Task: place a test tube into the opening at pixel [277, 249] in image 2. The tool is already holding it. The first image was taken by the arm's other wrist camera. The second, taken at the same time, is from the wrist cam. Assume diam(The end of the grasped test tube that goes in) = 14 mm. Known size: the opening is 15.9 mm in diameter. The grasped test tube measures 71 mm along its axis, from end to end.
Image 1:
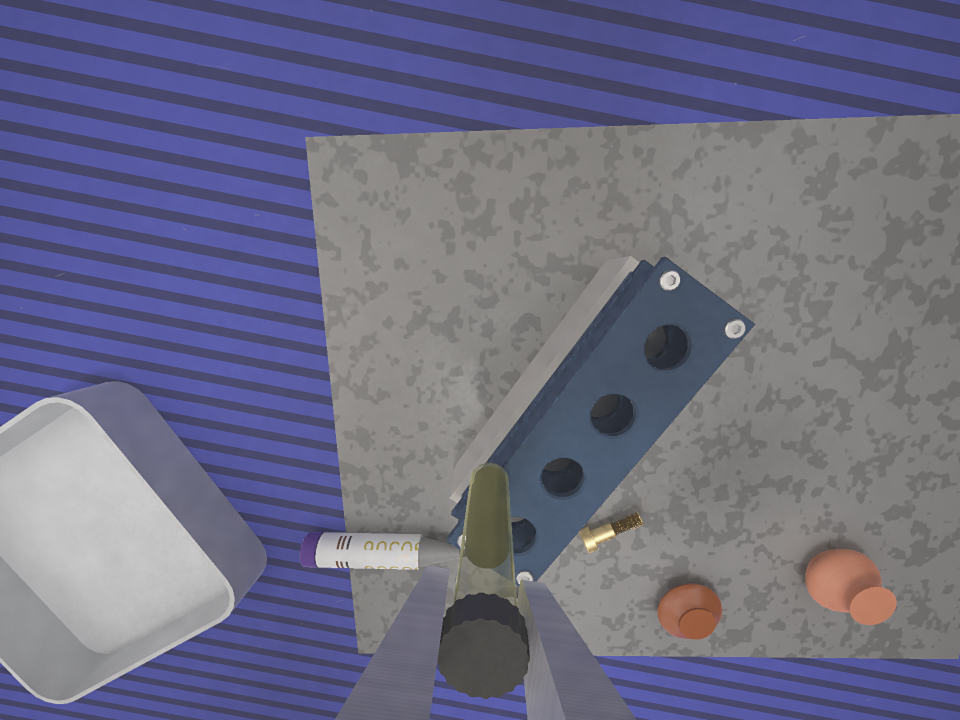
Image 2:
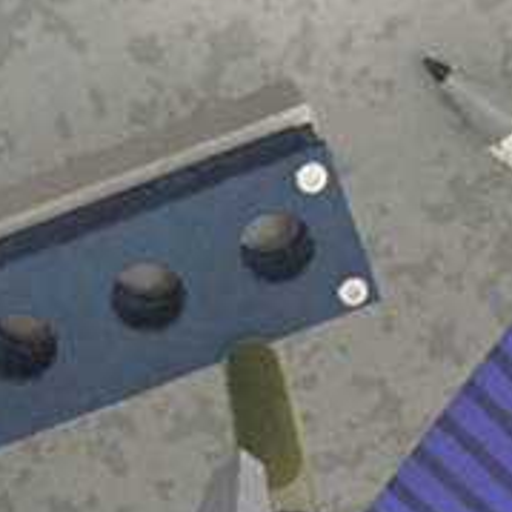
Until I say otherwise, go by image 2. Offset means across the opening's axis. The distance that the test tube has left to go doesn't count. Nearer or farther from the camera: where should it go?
nearer
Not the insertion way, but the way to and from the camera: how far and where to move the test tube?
23.9 mm closer to the camera
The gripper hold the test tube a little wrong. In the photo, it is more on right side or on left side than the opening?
Left side
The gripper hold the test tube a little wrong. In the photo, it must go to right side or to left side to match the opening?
Right side
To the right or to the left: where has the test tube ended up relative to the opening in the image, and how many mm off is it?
To the left, 11.8 mm
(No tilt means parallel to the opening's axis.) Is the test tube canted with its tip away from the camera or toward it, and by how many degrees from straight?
Tip toward the camera, 2°
